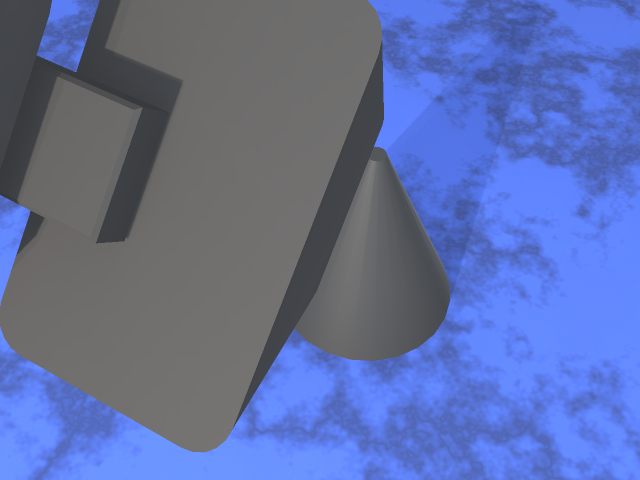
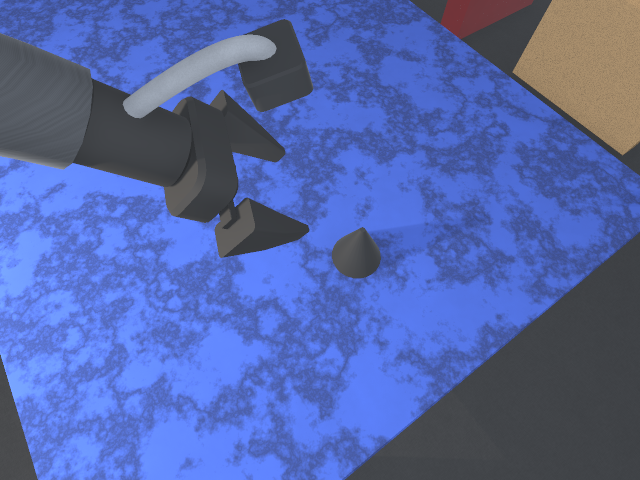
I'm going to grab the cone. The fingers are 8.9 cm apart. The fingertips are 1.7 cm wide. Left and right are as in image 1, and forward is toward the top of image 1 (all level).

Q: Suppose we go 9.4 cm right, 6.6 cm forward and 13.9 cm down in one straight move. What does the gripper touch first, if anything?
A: The cone
